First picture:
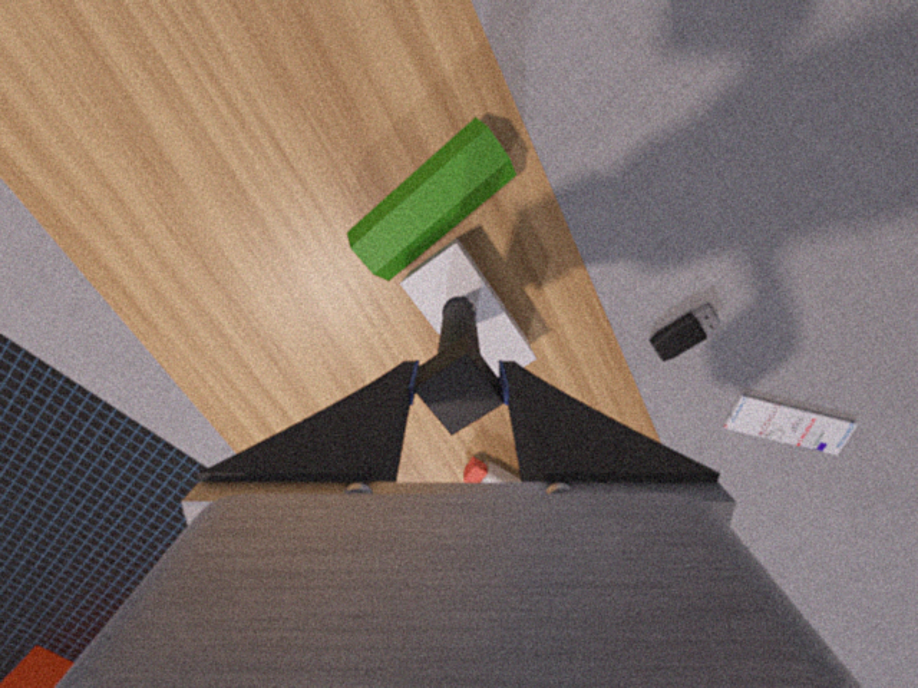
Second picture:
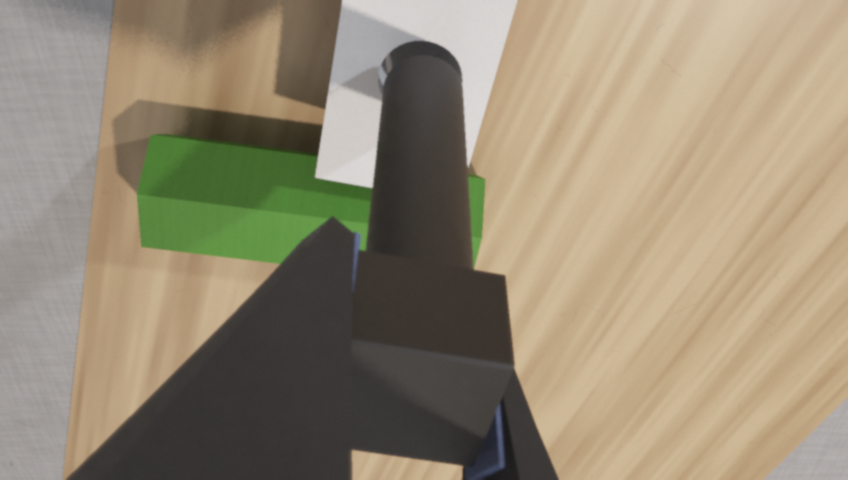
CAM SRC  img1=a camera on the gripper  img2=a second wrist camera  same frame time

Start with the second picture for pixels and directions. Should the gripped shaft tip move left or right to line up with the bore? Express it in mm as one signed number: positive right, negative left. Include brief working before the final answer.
Tip at (423, 92), bore at (420, 80)
Gap along the axis ≈ 6.7 mm
Pushed straight in, it lands at (423, 79)
Its miss has a component of 2.9 px right
Scale that way ≈ 4.4 px/mm
Offset = 2.9 / 4.4 = 0.7 mm
Final answer: -0.7
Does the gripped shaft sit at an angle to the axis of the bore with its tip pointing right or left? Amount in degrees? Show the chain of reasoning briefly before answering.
Tip at (423, 92)
50 mm back along its center line: (419, 229)
If it were straight, that would be at (420, 230)
The difference has a component of 1.3 px left
At about 5.81 px/mm, that's 1.3 / 5.81 = 0.2 mm
Its back end leans asin(0.2 / 50) = 0° that way
Final answer: 0°
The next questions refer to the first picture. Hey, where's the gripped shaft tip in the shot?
(459, 317)
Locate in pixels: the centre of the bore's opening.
(459, 313)
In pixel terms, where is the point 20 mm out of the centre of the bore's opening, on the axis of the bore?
(459, 324)
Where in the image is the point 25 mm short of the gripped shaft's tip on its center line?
(459, 332)
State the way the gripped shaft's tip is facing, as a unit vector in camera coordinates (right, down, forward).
[0.00, -0.34, 0.94]
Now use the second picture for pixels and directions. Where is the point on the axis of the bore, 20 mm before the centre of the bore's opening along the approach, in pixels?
(419, 124)
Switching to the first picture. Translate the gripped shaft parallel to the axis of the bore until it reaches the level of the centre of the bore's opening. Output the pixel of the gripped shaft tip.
(459, 314)
